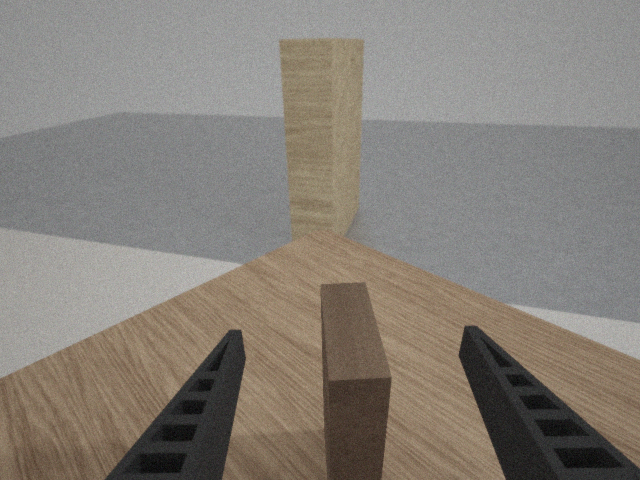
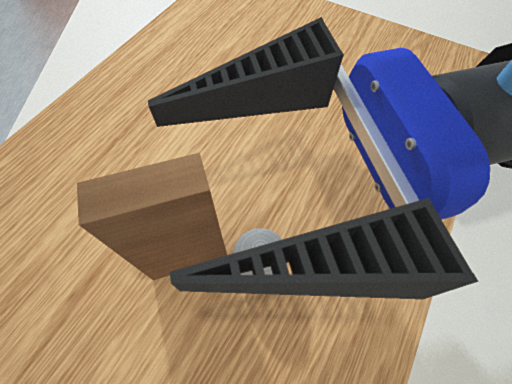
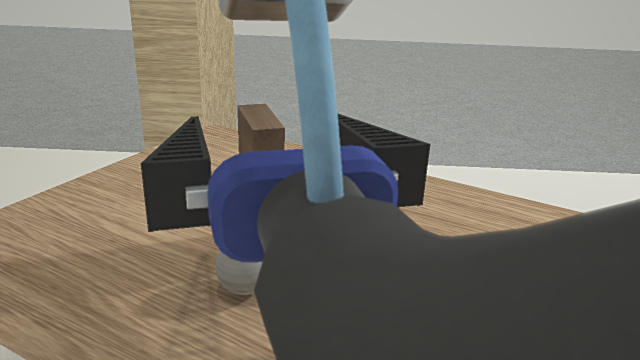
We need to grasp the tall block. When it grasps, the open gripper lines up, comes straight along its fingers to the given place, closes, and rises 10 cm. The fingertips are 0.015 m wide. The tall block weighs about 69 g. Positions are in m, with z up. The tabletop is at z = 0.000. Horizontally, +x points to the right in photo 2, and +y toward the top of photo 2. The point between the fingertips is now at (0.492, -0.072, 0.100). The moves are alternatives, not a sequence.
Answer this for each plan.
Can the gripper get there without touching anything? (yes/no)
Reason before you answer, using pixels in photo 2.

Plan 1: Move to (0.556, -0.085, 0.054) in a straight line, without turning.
Path of the gripper's tip: (162, 185) to (295, 247)
Height above the table: 0.100 m to 0.054 m
Nothing is in the way.
Answer: yes

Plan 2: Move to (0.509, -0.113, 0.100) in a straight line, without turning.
Path of the gripper's tip: (162, 185) to (191, 282)
Height above the table: 0.100 m to 0.100 m
After 0.031 m, a finger hits the tall block at (203, 167).
Answer: no
